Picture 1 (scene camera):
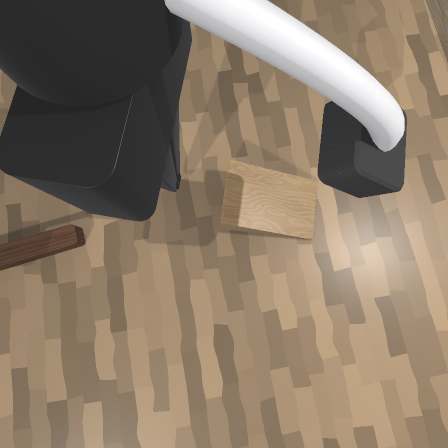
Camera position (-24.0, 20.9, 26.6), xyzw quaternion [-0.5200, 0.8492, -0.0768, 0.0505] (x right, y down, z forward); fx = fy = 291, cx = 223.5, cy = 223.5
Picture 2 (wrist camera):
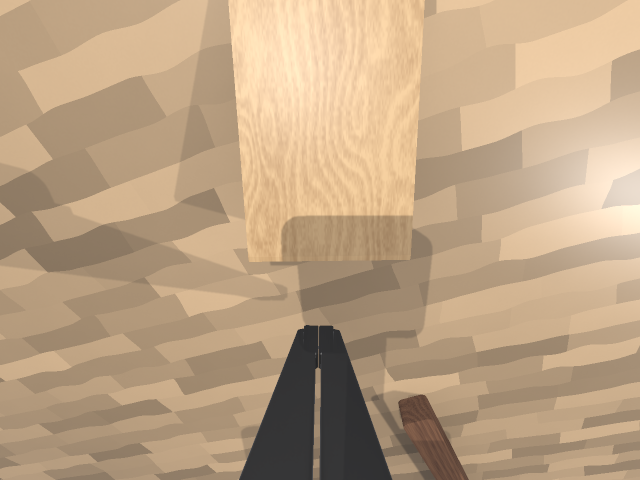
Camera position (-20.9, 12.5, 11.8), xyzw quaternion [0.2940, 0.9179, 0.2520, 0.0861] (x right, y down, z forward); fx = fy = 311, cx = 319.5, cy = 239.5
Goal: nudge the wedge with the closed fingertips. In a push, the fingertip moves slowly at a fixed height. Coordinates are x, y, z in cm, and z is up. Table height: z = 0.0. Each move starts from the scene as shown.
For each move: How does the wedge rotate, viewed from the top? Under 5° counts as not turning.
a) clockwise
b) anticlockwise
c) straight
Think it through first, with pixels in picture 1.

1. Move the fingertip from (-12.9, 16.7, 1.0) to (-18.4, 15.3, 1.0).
Center of mass: (258, 200)
Path: (212, 150) to (252, 194)
The line of the push goes through the center of mass.
That leaves almost no lever to turn it.
Answer: c

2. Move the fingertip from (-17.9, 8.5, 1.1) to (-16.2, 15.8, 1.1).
Center of mass: (258, 200)
Path: (314, 156) to (236, 176)
Looking along the push, its line passes 2.7 cm right of the center of mass.
Pushing on the right turns it counterclockwise.
Answer: b

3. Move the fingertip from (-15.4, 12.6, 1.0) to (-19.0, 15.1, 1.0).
Center of mass: (258, 200)
Path: (262, 154) to (257, 199)
Looking along the push, its line passes 0.1 cm right of the center of mass.
That leaves almost no lever to turn it.
Answer: c

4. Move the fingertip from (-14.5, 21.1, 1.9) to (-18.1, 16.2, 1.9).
Center of mass: (258, 200)
Path: (174, 182) to (242, 192)
Looking along the push, its line passes 0.2 cm left of the center of mass.
That leaves almost no lever to turn it.
Answer: c

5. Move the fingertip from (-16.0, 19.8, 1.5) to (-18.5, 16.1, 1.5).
Center of mass: (258, 200)
Path: (196, 191) to (245, 197)
The line of the push goes through the center of mass.
That leaves almost no lever to turn it.
Answer: c

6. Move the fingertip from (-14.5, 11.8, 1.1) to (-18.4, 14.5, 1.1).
Center of mass: (258, 200)
Path: (265, 142) to (260, 189)
The line of the push goes through the center of mass.
That leaves almost no lever to turn it.
Answer: c
